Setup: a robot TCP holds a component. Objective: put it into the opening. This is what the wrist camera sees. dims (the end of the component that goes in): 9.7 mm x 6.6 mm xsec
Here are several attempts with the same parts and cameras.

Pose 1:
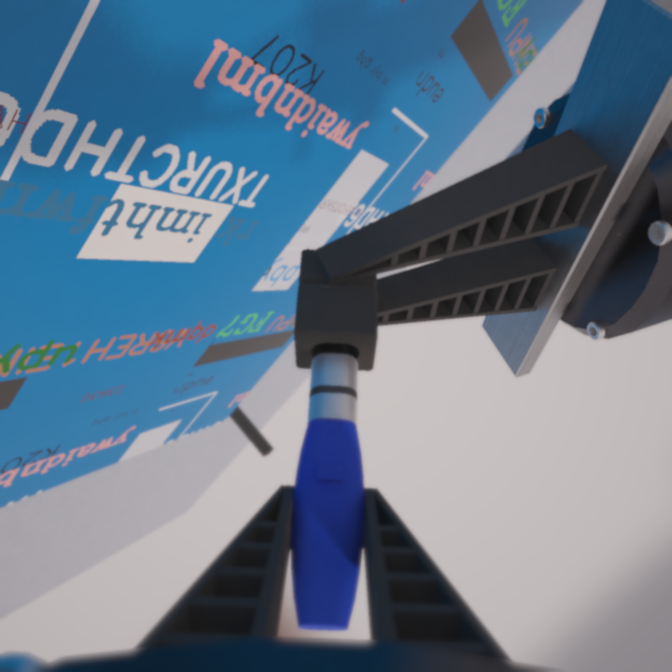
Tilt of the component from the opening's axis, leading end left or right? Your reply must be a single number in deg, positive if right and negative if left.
0
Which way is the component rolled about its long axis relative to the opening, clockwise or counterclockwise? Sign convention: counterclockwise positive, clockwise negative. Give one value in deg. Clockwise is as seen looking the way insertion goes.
0
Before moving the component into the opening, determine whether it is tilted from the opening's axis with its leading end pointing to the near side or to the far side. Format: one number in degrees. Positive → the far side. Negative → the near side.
0
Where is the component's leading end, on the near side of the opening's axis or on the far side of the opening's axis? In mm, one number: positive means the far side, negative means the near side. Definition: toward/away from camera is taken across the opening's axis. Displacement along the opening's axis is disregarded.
+0.2
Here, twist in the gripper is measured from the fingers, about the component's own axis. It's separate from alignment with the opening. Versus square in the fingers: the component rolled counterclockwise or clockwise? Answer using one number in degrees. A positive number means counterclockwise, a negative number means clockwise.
0
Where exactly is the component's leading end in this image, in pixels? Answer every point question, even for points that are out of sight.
(334, 361)
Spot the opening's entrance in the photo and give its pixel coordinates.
(335, 352)
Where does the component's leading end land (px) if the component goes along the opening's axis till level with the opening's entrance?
(335, 353)

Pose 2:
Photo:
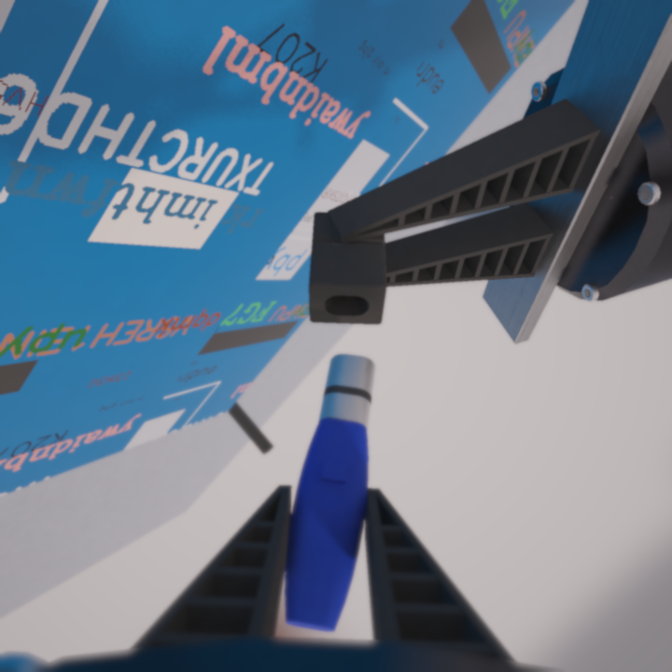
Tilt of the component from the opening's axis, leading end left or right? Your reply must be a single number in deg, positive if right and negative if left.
+7
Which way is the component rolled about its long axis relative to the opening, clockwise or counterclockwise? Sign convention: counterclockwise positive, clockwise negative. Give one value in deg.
0
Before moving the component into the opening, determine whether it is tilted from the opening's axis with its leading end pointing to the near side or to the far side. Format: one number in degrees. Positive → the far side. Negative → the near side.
0
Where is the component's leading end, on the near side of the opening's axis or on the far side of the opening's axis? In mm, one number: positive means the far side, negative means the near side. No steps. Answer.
-0.6
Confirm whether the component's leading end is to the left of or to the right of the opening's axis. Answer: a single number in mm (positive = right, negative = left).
+1.6
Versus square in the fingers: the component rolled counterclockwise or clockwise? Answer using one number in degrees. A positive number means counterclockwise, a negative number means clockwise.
0
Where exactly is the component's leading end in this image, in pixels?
(353, 363)
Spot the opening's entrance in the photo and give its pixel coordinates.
(346, 306)
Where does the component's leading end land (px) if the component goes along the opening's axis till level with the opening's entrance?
(353, 304)

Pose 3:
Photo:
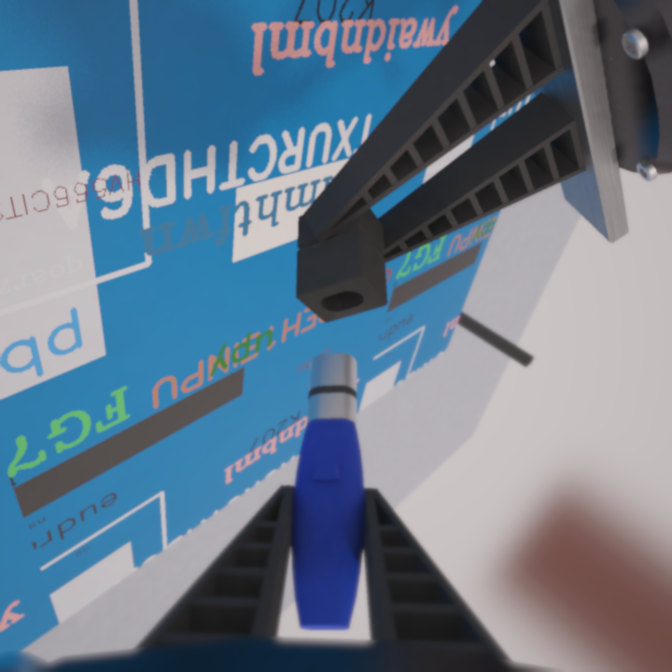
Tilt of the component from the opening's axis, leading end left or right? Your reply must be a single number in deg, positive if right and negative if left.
+2
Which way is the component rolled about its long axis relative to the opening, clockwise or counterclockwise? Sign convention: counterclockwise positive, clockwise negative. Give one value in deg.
-22
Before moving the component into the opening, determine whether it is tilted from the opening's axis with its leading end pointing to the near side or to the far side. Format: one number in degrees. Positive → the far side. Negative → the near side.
+8
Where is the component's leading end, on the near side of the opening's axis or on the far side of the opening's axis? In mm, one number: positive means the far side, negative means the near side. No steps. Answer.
-3.0
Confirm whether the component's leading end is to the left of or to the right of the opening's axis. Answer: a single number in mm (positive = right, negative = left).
-2.1
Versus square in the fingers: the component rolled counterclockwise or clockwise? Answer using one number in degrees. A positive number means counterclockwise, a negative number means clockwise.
+9
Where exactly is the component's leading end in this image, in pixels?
(333, 361)
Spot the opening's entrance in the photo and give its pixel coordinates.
(342, 301)
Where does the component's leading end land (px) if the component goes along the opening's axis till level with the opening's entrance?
(333, 294)

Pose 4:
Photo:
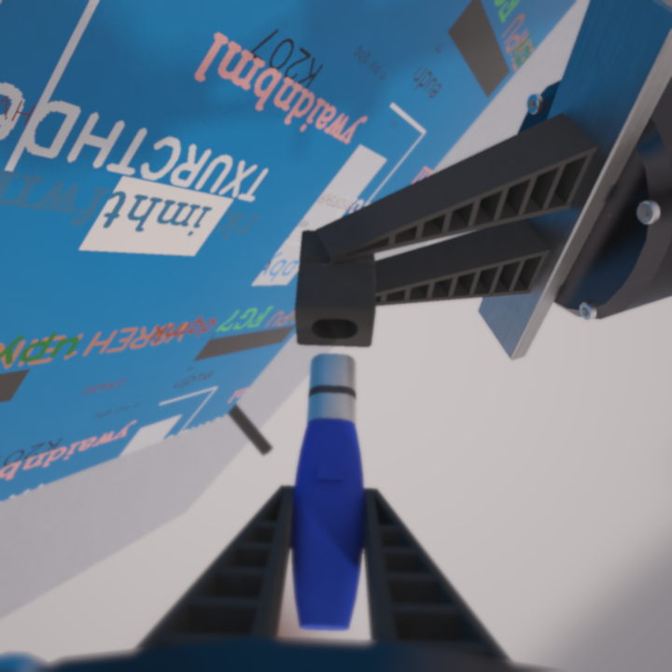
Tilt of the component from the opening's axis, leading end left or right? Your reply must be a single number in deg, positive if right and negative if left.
0
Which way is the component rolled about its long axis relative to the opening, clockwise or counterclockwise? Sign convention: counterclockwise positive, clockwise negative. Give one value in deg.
0
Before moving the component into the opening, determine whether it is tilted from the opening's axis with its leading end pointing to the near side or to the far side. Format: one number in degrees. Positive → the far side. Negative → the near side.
0
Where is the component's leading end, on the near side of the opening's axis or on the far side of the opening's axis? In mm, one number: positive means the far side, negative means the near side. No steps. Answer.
0.0
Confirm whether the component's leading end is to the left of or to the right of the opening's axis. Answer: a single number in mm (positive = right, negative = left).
0.0
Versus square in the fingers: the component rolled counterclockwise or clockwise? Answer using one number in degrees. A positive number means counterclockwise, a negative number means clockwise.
0
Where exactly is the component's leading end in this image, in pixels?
(333, 361)
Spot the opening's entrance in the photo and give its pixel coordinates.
(334, 329)
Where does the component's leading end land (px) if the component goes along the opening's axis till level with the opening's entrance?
(334, 329)

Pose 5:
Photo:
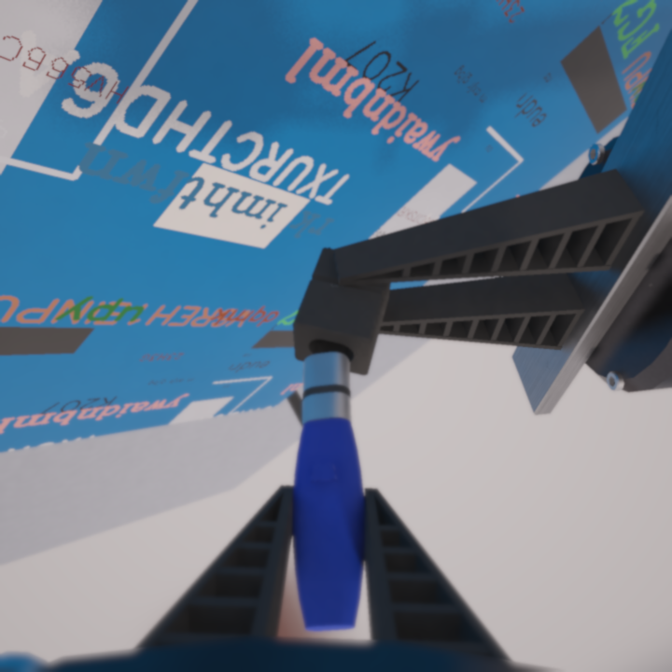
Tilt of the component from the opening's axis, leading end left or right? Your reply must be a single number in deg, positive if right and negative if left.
-16
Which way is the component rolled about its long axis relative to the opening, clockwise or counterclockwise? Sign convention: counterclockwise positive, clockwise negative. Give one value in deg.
+12
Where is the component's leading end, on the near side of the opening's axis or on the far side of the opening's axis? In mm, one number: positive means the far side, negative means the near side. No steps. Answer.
-2.1
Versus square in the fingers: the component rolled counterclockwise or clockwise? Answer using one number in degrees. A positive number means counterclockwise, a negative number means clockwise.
+12
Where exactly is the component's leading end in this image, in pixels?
(326, 361)
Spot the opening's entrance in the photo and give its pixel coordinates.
(331, 351)
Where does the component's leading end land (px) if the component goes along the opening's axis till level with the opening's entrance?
(331, 345)

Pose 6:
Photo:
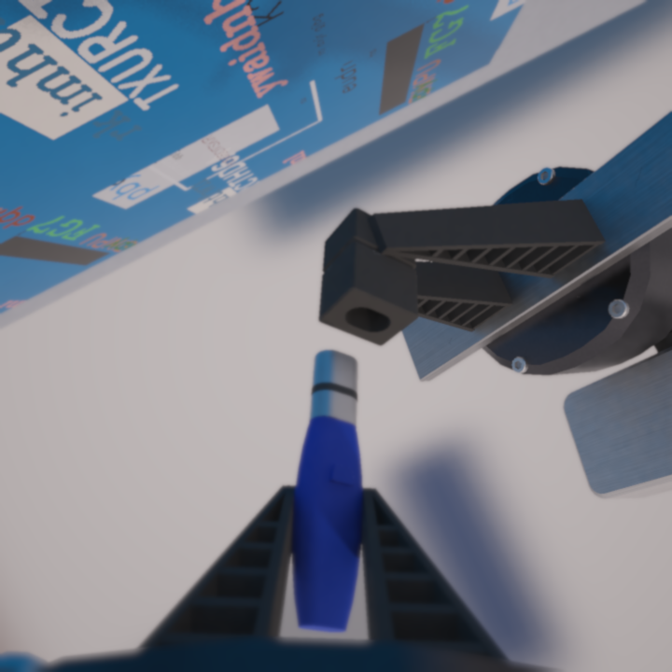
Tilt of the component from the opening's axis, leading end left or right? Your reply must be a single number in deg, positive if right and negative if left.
0
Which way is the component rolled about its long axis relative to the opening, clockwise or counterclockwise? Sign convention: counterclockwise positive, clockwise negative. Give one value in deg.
+1
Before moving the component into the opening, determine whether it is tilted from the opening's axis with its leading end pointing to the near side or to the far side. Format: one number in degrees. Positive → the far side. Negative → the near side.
0
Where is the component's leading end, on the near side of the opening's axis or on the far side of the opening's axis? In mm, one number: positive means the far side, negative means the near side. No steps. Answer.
+2.8
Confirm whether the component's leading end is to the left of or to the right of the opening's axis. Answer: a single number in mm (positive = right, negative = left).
-6.3
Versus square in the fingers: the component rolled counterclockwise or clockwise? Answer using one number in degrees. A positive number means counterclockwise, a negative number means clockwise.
-29
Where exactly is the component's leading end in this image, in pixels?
(336, 359)
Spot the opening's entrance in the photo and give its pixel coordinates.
(367, 320)
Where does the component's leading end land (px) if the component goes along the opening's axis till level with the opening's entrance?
(338, 326)
